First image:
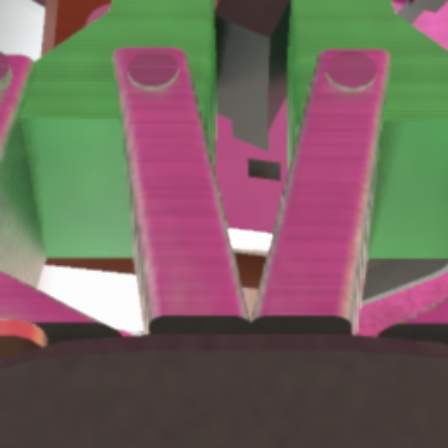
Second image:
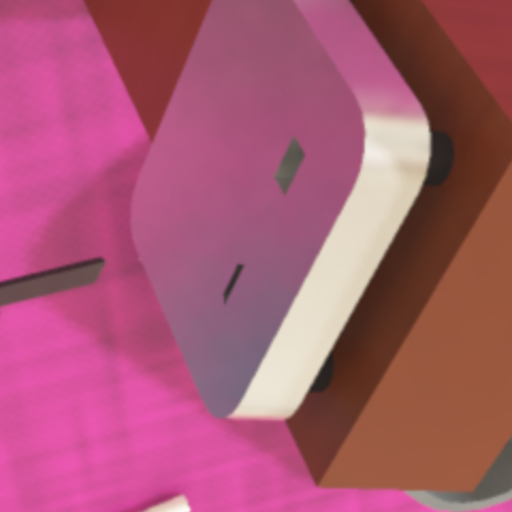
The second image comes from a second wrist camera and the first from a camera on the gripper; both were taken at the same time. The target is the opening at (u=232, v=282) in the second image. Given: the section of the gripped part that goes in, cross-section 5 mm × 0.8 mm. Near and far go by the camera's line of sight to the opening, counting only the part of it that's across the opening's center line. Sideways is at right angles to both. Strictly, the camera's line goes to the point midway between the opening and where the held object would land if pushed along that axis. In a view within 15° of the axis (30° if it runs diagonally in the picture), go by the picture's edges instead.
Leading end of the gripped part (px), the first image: (251, 142)
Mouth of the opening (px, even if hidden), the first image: (164, 156)
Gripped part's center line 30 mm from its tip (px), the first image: (252, 23)
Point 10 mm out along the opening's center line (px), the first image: (181, 118)
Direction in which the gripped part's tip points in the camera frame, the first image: [-0.03, 0.48, 0.88]
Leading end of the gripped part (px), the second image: (99, 268)
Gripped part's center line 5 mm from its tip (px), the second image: (46, 281)
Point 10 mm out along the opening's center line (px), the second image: (138, 276)
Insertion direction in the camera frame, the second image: [0.96, 0.05, 0.26]
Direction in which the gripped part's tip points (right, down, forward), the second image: [0.96, -0.24, 0.16]
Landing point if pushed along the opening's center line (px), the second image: (287, 280)
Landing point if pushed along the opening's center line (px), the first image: (213, 212)

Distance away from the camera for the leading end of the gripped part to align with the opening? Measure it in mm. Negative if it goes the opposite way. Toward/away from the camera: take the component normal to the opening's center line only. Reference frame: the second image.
+10

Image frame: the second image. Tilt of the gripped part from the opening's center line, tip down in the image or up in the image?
Up

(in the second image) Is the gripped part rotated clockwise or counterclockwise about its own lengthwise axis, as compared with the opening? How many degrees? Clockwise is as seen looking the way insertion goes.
Clockwise, 25 degrees

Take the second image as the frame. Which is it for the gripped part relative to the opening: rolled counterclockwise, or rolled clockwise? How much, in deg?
Clockwise, 25 degrees

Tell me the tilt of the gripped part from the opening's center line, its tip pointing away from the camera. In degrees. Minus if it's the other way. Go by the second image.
-5

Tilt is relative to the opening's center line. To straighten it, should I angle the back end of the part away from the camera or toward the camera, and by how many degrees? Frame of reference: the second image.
Toward the camera, 5 degrees

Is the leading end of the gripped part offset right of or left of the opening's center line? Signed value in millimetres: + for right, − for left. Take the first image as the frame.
+9

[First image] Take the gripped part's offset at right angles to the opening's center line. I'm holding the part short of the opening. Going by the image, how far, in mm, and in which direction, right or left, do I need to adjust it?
9 mm, left

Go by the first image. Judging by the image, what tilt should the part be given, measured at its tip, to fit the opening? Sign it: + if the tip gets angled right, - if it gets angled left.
-12°

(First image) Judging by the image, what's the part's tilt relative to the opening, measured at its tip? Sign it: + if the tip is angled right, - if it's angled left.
12°
